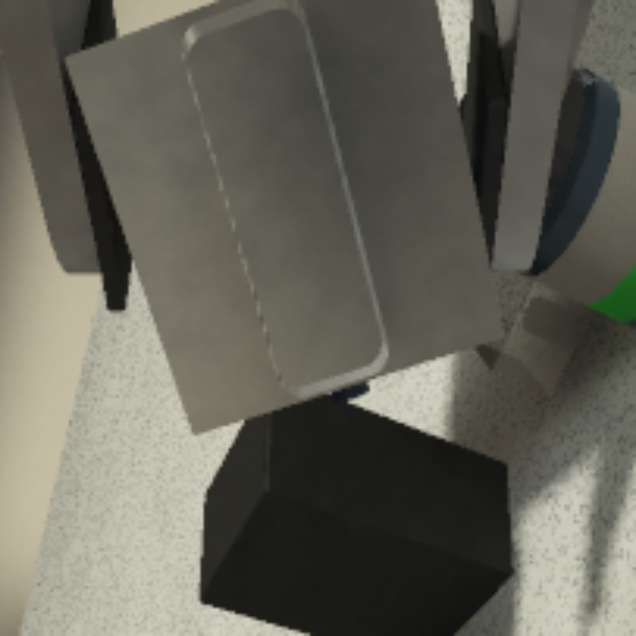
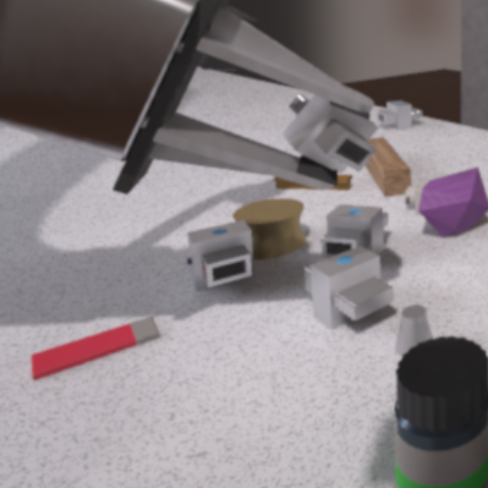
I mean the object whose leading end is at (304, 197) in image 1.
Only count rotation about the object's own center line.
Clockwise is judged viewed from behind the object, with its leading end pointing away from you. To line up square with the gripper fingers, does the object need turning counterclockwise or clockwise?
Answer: Clockwise

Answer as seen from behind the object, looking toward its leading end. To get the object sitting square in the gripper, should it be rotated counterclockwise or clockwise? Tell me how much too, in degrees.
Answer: Clockwise, 16°

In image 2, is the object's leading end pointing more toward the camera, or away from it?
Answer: Toward

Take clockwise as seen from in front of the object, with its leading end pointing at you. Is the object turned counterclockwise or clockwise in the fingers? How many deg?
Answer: Clockwise, 16°
